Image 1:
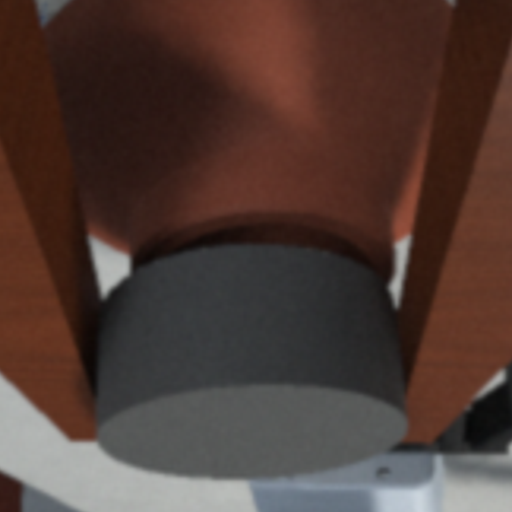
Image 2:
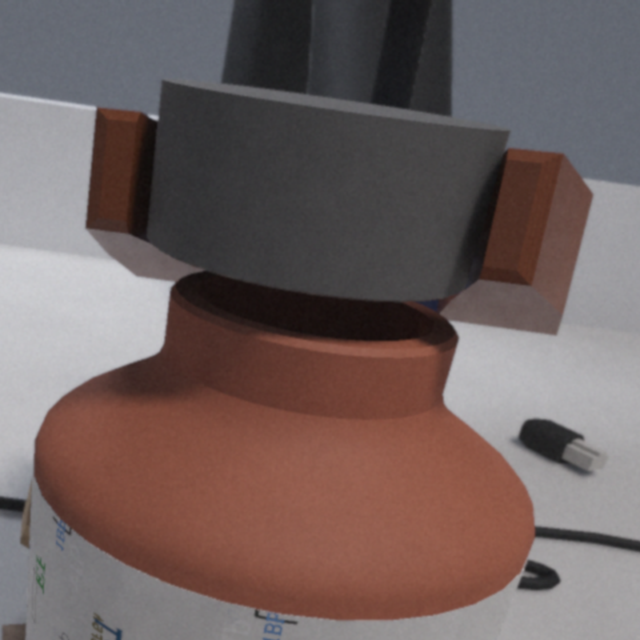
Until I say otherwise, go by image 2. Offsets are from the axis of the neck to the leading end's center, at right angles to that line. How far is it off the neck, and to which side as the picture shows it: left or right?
3.2 mm to the left
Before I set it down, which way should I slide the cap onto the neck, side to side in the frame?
Right
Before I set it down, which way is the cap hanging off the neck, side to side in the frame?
Left
